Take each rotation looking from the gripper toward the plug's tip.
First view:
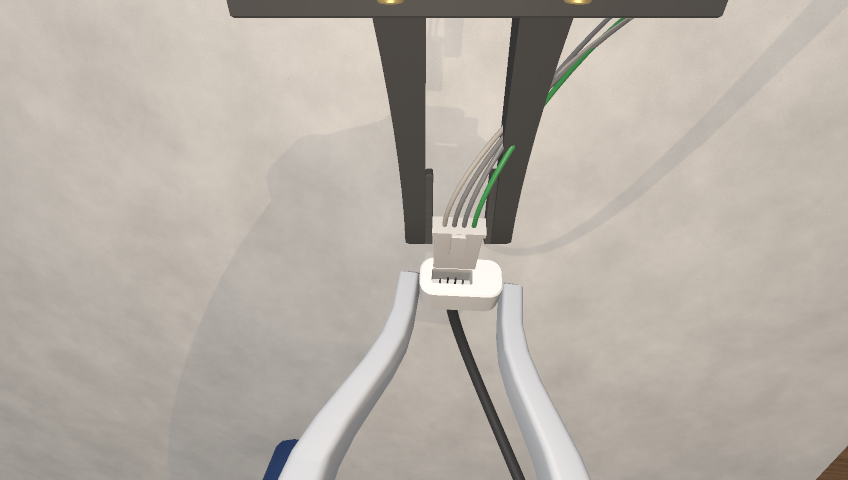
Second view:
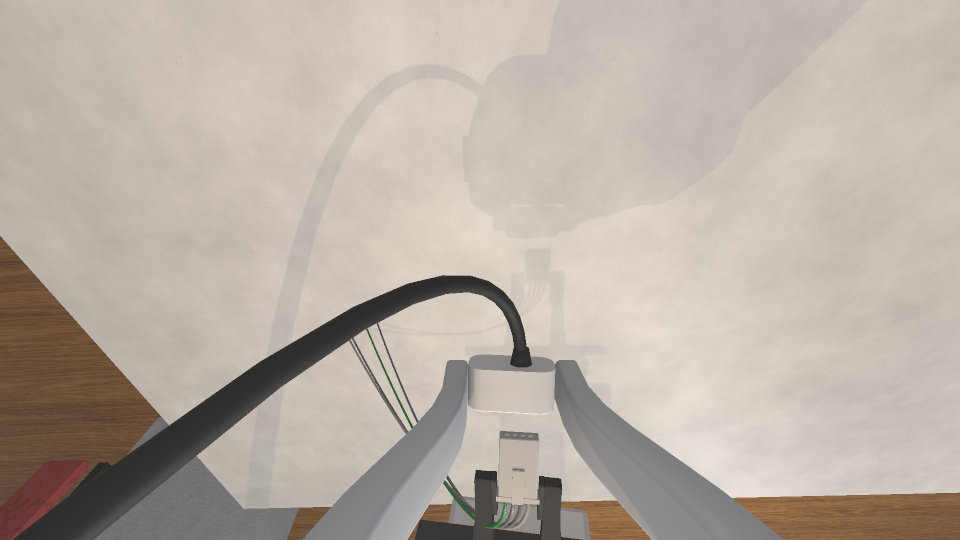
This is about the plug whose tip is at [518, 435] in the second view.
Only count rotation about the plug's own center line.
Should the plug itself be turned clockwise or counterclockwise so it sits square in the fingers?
Counterclockwise

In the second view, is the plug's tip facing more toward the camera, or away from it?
Toward
